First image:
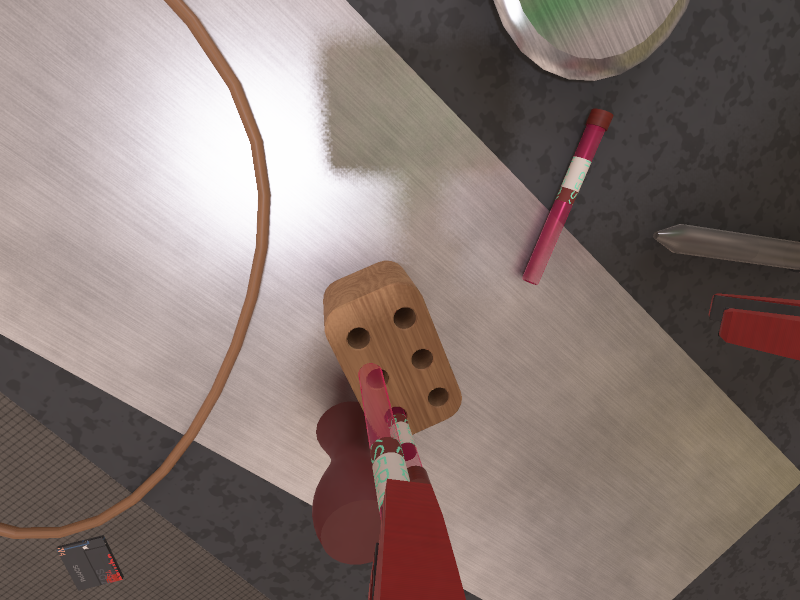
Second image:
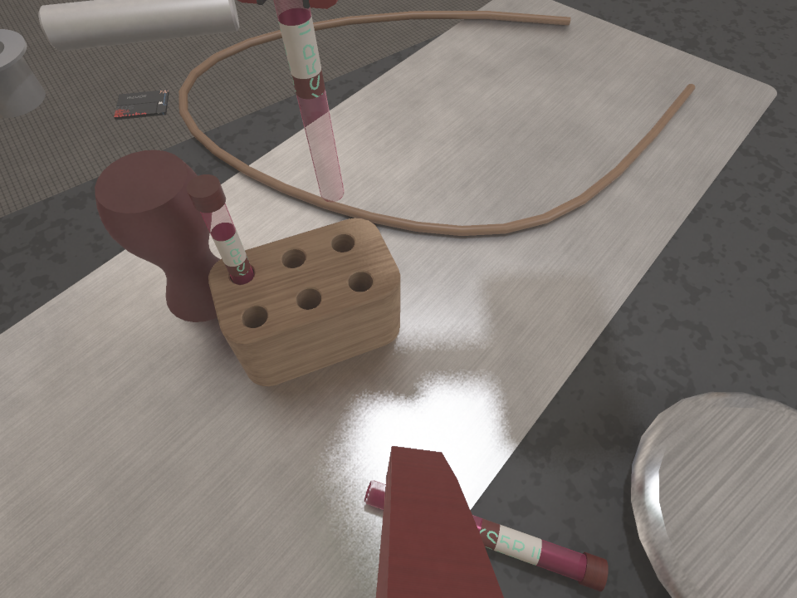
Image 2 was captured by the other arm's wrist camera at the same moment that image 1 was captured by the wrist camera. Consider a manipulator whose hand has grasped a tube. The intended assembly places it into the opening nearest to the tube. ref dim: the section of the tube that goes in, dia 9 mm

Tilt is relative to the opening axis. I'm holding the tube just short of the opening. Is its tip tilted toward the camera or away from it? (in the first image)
Toward the camera.
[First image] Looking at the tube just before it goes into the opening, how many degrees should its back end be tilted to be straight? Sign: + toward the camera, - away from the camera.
+3°
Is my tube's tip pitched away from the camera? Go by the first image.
No.
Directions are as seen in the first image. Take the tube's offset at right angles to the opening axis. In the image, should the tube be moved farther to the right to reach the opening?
No
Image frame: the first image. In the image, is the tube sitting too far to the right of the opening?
Yes
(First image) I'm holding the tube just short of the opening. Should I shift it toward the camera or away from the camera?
I should shift it toward the camera.
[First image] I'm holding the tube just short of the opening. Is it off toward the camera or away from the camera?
It's off away from the camera.
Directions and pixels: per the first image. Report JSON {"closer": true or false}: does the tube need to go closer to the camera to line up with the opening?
{"closer": true}
